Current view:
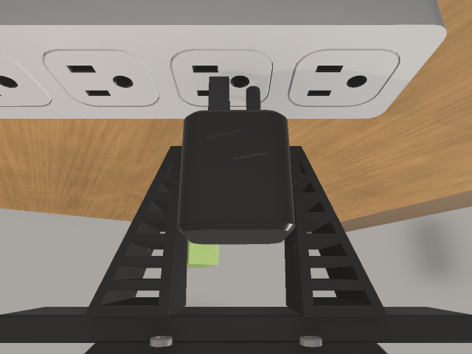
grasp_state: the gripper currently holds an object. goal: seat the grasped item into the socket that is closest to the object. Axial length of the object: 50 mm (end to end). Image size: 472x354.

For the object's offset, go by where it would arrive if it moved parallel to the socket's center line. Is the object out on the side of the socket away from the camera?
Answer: Yes
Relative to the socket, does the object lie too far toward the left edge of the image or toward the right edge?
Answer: It lies too far toward the right edge.
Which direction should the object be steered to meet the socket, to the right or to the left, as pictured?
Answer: It should be steered to the left.
